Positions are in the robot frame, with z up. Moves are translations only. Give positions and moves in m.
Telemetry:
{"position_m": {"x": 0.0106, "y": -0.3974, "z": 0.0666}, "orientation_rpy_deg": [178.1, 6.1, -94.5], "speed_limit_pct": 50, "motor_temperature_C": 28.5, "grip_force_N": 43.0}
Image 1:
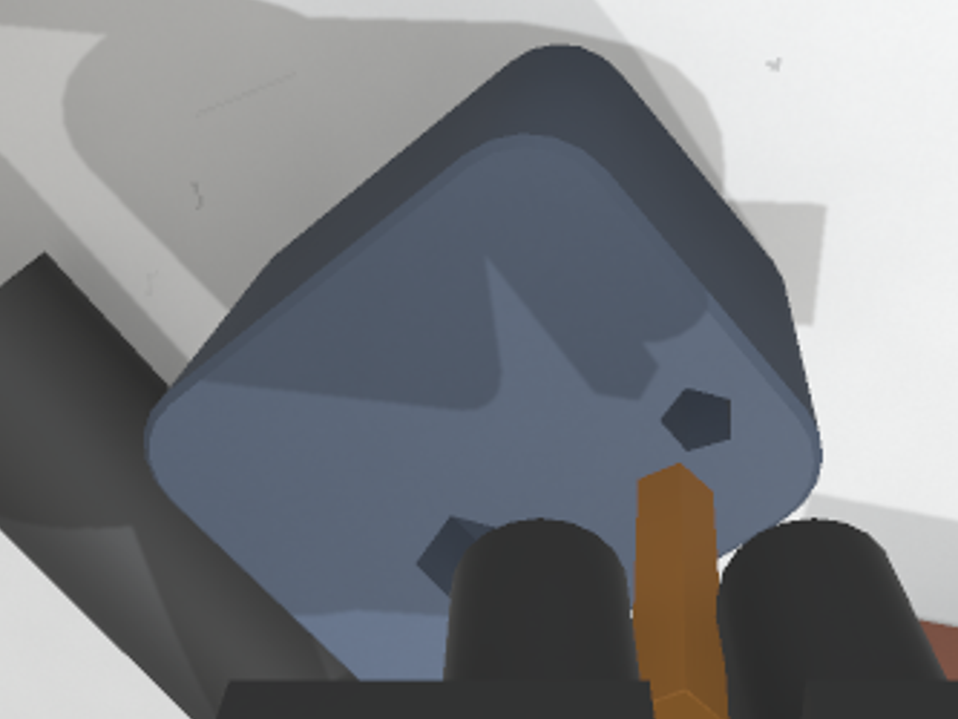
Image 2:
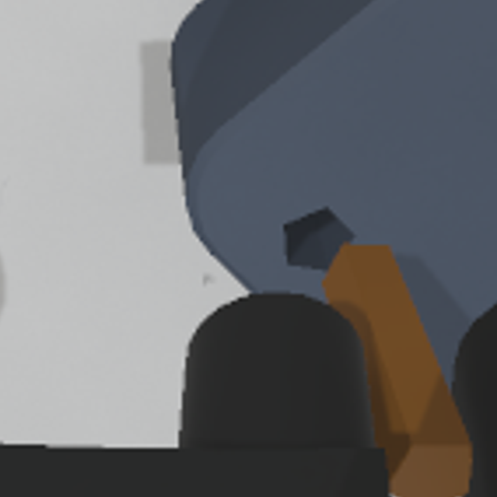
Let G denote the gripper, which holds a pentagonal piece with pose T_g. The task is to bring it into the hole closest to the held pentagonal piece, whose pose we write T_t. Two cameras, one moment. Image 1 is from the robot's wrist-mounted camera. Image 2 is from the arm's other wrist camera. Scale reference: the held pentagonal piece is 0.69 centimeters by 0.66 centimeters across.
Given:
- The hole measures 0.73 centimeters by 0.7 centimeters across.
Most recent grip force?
43.0 N
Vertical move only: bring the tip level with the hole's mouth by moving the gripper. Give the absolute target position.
{"x": 0.0106, "y": -0.3974, "z": 0.0563}
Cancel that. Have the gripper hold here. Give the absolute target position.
{"x": 0.0106, "y": -0.3974, "z": 0.0666}
